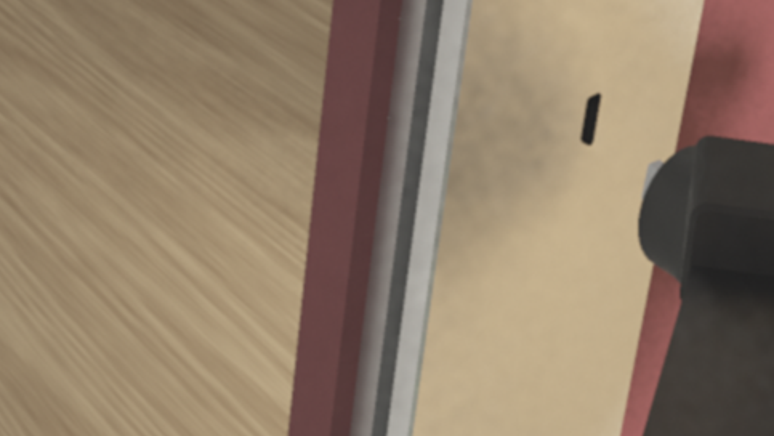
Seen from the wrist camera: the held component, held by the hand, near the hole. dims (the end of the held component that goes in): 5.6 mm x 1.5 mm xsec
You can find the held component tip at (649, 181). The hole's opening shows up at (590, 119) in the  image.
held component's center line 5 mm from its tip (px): (672, 199)
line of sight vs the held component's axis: 42°

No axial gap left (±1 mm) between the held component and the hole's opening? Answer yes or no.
no
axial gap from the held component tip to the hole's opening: 9 mm
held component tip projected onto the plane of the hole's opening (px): (597, 159)

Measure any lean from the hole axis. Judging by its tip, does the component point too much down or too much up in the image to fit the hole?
up

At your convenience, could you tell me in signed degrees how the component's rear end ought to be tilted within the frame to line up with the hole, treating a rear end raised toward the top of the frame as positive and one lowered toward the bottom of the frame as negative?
+11°

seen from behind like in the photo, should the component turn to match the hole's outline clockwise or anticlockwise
clockwise

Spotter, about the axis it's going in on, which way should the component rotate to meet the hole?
Clockwise

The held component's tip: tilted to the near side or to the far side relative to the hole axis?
far side

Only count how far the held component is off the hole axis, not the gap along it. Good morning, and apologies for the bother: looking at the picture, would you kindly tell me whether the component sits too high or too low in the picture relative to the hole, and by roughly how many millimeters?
Too low, by 4 mm

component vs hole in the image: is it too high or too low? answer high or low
low

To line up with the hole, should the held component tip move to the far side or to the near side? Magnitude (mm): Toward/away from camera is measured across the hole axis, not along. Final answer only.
near side, 4 mm

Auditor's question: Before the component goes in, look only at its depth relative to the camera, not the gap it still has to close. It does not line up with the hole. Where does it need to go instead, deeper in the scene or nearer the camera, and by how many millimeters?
Nearer the camera, 4 mm
